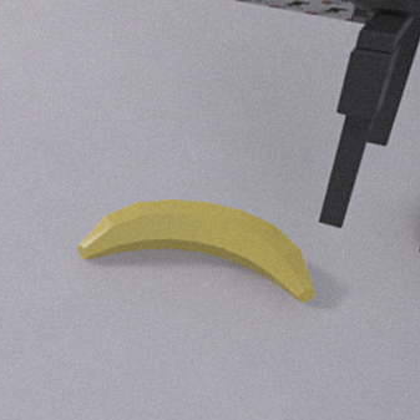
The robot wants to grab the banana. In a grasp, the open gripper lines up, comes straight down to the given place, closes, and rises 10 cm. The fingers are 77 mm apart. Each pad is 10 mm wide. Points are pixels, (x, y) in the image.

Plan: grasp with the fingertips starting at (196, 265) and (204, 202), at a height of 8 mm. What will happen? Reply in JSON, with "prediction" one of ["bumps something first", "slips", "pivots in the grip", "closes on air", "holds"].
{"prediction": "holds"}
